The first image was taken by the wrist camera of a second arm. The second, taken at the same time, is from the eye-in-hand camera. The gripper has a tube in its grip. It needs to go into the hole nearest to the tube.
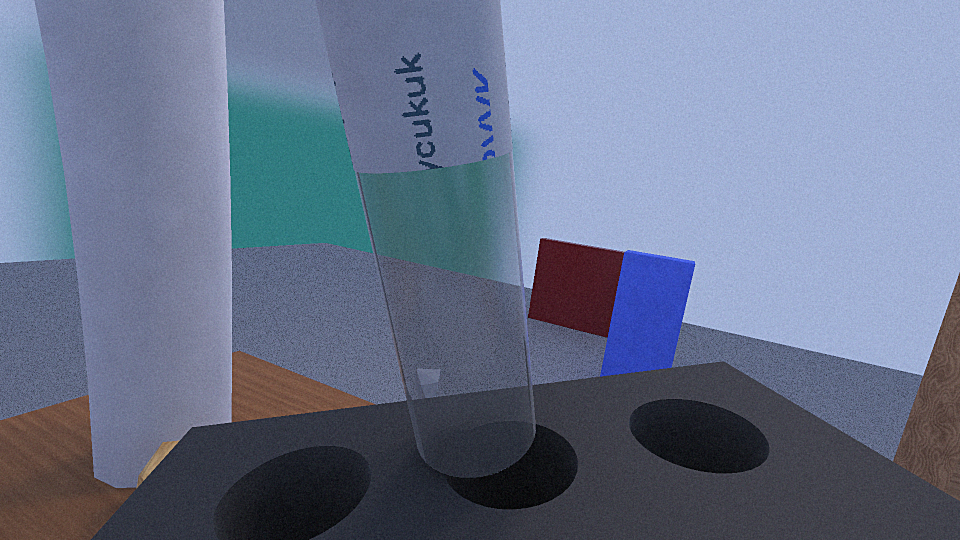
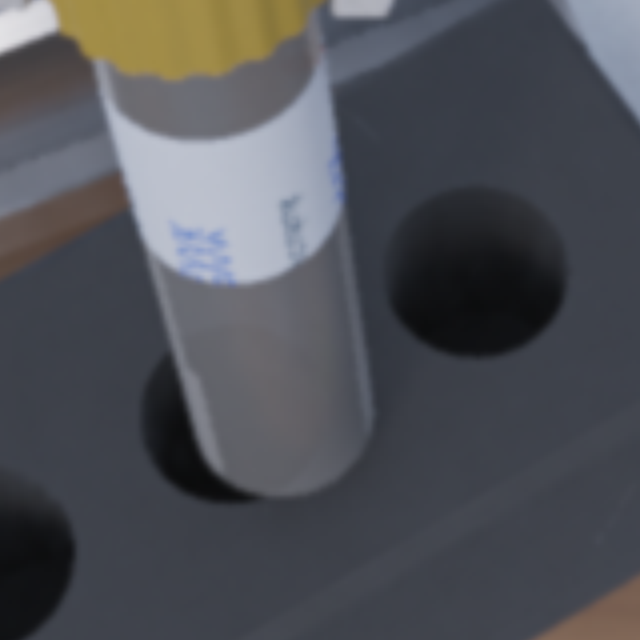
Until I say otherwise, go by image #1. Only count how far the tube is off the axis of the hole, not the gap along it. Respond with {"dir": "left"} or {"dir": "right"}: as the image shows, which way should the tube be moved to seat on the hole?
{"dir": "right"}
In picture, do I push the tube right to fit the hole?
Yes
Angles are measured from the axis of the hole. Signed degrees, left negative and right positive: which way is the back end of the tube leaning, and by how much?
-4°
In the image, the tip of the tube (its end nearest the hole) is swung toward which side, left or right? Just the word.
right
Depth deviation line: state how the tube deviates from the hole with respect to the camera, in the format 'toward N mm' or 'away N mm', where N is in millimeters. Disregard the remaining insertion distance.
away 3 mm
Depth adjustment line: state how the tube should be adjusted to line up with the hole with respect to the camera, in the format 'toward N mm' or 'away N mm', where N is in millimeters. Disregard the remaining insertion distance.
toward 3 mm
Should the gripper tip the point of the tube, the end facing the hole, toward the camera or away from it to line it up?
Toward the camera
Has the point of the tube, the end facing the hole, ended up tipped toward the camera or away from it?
Away from it
